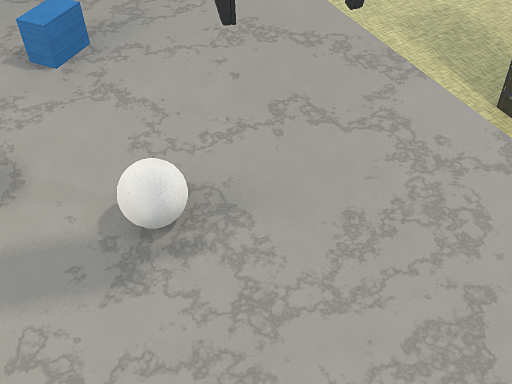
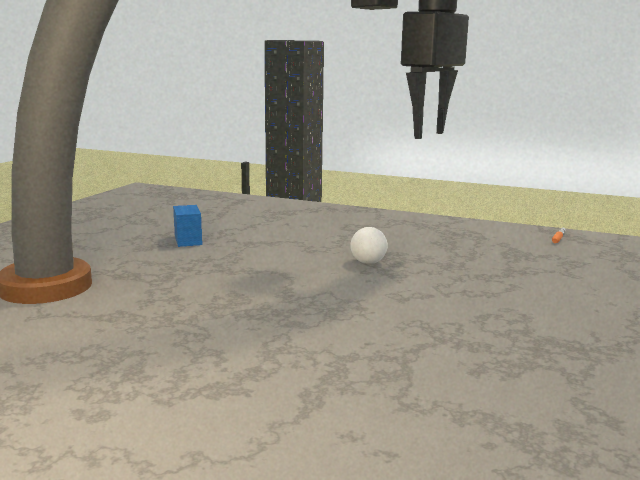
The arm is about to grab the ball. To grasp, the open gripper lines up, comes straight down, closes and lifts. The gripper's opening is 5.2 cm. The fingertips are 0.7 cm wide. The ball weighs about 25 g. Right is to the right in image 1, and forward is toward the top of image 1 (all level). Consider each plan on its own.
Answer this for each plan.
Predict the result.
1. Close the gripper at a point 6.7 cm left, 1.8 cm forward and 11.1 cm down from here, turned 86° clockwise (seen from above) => It slips out as the fingers close.
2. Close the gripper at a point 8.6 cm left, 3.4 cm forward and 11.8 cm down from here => It slips out as the fingers close.
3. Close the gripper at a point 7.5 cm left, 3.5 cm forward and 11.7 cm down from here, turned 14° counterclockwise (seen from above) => A finger hits the ball on the way in.
